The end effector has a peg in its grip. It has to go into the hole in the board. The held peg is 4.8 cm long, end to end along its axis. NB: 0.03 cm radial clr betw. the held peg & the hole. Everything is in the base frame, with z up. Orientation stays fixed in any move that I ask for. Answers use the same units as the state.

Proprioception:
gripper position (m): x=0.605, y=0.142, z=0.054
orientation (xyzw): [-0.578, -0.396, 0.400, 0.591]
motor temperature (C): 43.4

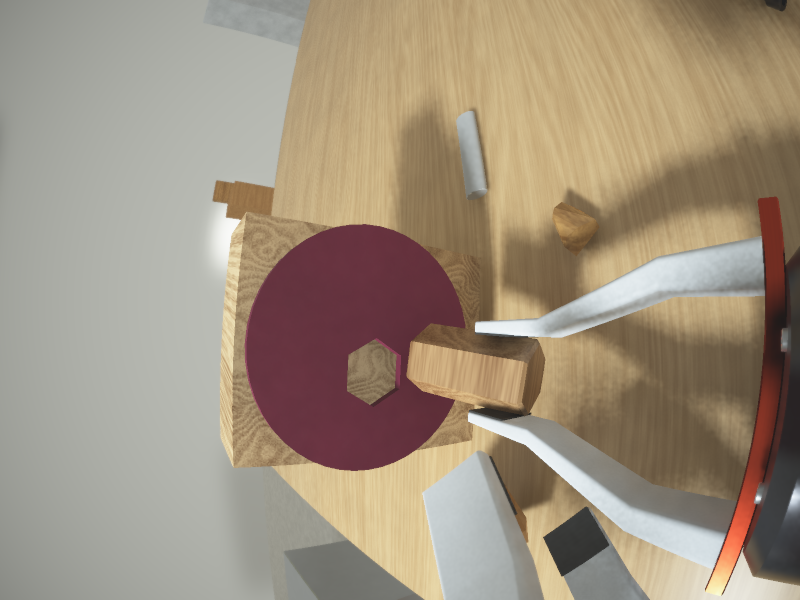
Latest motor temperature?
43.4 C
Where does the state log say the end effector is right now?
x=0.605, y=0.142, z=0.054
